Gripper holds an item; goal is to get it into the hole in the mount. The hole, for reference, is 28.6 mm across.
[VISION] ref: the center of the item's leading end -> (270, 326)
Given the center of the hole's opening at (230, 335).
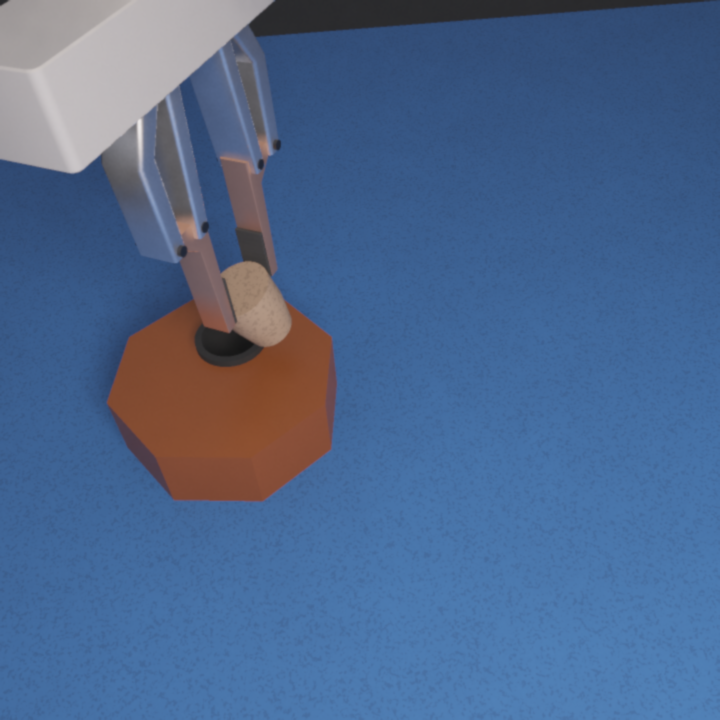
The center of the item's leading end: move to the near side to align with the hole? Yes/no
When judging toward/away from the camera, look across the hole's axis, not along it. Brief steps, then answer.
Leading end at (270, 326), hole at (230, 335)
Gap along the axis ≈ 9.4 mm
Pushed straight in, it lands at (273, 340)
Its miss has a component of 14.3 px to the near side
Scale that way ≈ 1.45 px/mm
Offset = 14.3 / 1.45 = 9.9 mm
Answer: no
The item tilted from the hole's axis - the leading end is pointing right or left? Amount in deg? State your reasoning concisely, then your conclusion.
Leading end at (270, 326)
30 mm back along its center line: (240, 292)
If it were straight, that would be at (261, 280)
The difference has a component of 23.1 px left
At about 2.25 px/mm, that's 23.1 / 2.25 = 10.3 mm
Its top leans asin(10.3 / 30) = 20° that way, so its leading end points right
Answer: right, 20°
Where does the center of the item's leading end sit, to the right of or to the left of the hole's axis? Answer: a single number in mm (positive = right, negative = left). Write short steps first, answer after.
Leading end at (270, 326), hole at (230, 335)
Gap along the axis ≈ 9.4 mm
Pushed straight in, it lands at (273, 340)
Its miss has a component of 41.2 px right
Scale that way ≈ 2.06 px/mm
Offset = 41.2 / 2.06 = 20.0 mm
Answer: +20.0
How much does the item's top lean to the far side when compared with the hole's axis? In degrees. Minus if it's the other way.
-6
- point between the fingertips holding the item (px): (242, 296)
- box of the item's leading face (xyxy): [250, 307, 291, 346]
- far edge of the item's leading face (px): (265, 310)
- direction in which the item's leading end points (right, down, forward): [0.35, 0.48, 0.80]
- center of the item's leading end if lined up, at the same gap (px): (226, 321)
